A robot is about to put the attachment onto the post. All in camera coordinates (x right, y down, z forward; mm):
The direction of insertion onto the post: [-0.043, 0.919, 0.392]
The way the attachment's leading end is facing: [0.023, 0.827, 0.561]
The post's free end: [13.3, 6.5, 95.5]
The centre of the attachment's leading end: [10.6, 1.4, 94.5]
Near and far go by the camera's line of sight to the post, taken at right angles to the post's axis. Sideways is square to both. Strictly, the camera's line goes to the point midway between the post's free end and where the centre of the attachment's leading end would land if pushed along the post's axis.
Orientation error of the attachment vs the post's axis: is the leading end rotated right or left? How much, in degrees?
2° right
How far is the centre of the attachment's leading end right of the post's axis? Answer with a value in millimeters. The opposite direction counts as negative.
-3.0
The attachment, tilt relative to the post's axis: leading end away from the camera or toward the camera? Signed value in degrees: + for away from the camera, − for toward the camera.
12
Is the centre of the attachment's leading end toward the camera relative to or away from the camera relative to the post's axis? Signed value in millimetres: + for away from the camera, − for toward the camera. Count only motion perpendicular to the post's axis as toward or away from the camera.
0.7
